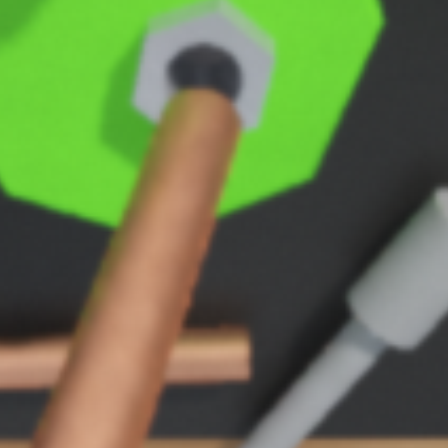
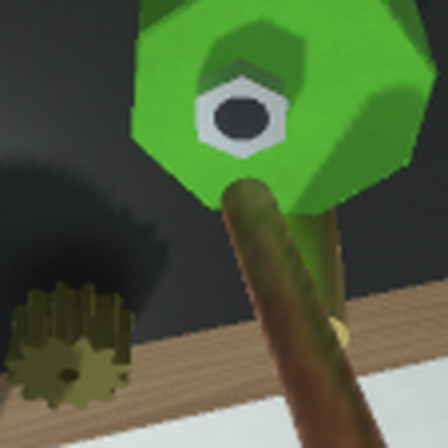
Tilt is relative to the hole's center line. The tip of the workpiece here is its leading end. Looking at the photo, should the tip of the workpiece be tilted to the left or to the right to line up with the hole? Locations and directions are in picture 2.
To the right.
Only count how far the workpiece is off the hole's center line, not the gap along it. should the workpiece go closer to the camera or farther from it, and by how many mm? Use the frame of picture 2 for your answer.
closer to the camera, 3.8 mm
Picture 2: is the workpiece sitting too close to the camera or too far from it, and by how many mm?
too far from the camera, 3.8 mm
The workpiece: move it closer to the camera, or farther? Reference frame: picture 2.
Closer
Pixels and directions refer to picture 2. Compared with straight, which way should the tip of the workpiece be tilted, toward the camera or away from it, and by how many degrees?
Toward the camera, 14°
